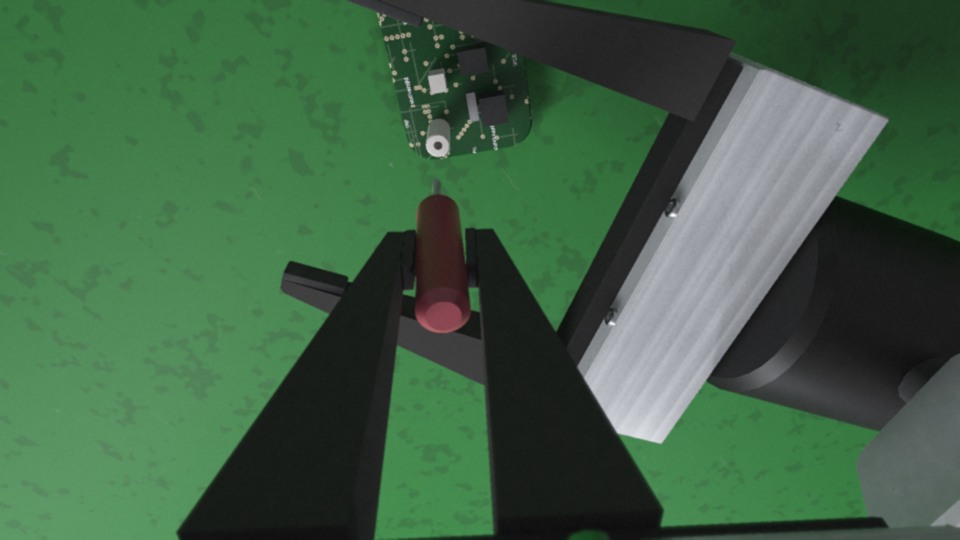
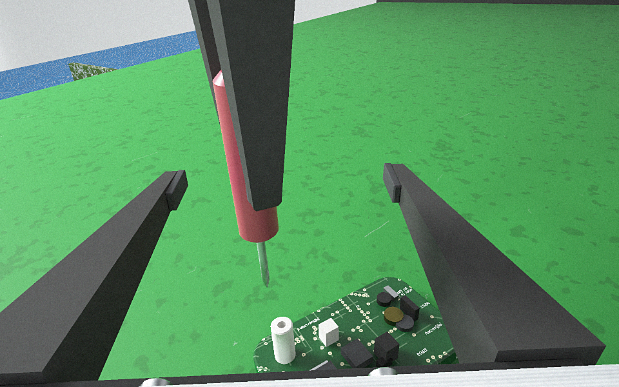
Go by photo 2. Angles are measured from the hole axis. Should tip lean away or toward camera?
toward
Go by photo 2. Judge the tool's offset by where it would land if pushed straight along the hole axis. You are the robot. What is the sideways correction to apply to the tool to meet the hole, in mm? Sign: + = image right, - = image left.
+3.1 mm
